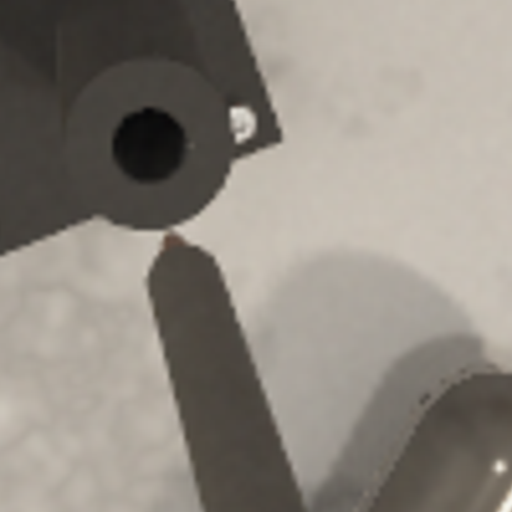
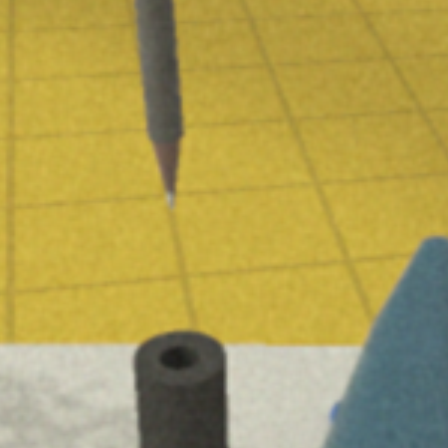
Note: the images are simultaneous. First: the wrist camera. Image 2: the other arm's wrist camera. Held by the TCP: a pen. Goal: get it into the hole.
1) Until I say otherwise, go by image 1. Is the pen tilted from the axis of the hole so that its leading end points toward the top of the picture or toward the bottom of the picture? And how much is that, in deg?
1 degree up
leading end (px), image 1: (169, 231)
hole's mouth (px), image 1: (149, 145)
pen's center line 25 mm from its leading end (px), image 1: (193, 310)
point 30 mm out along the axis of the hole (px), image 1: (164, 213)
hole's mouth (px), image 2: (179, 356)
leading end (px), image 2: (172, 207)
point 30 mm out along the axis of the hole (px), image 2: (173, 238)
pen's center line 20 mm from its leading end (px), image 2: (164, 118)
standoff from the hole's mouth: 37.4 mm
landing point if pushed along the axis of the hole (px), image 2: (179, 357)
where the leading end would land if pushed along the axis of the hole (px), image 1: (149, 145)
